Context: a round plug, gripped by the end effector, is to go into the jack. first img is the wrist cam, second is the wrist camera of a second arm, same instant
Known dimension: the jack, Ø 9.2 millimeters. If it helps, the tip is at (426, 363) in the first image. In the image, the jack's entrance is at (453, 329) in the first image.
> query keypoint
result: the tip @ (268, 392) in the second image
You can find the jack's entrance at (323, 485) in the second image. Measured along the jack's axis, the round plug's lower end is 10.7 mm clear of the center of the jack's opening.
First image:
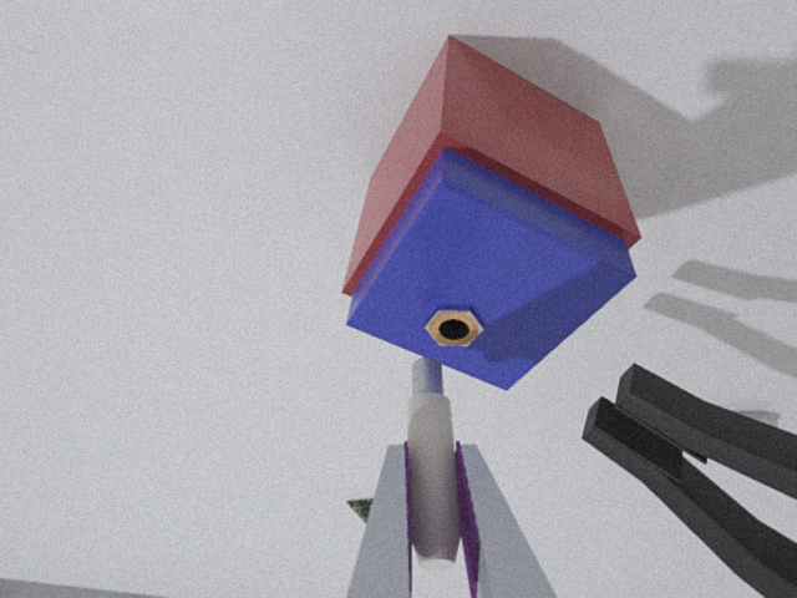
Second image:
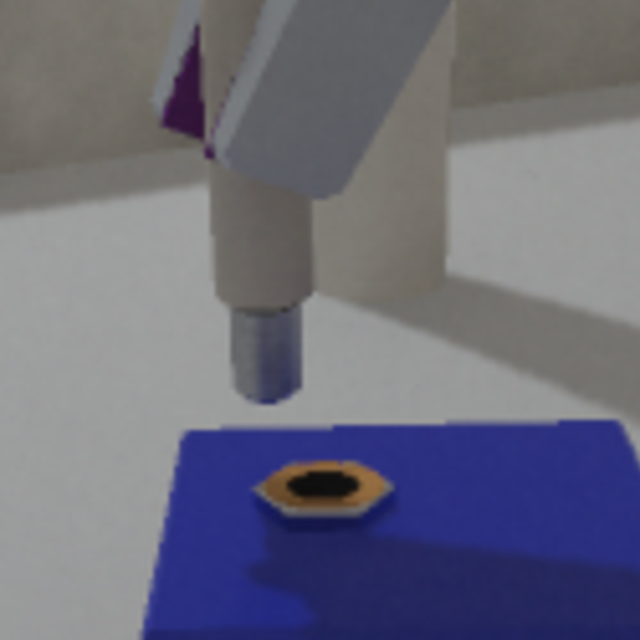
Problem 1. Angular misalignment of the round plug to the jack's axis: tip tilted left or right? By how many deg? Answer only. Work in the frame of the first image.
Left, 6°

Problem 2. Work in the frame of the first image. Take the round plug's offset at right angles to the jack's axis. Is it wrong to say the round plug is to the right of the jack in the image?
Yes

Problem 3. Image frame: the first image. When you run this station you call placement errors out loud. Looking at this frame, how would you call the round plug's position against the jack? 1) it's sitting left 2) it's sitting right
1

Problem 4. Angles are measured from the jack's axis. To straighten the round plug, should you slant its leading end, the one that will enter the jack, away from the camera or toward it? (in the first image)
away

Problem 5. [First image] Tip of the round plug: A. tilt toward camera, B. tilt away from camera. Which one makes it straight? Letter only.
B

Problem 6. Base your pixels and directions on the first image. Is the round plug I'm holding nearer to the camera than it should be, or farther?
It's farther than it should be.
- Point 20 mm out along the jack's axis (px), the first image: (452, 382)
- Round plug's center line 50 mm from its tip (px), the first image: (435, 540)
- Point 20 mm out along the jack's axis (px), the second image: (320, 332)
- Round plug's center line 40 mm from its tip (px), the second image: (255, 78)
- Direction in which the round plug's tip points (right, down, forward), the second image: [0.08, 0.87, 0.49]
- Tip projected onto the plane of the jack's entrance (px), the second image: (270, 470)
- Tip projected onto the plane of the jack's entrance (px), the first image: (428, 336)
